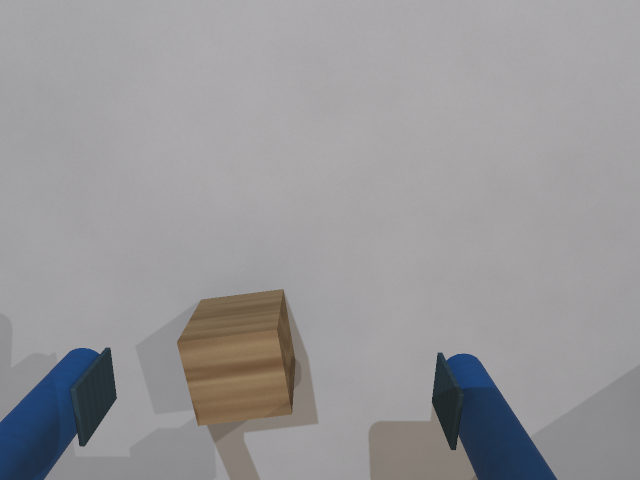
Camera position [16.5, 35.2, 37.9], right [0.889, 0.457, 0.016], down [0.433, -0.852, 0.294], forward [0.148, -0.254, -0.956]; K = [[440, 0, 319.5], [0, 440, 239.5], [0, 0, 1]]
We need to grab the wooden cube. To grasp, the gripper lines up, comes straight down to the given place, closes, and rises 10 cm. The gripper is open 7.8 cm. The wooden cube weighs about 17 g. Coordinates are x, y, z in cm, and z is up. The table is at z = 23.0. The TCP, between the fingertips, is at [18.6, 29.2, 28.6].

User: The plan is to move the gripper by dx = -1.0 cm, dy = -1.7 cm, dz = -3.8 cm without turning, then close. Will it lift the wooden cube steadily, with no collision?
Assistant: Yes
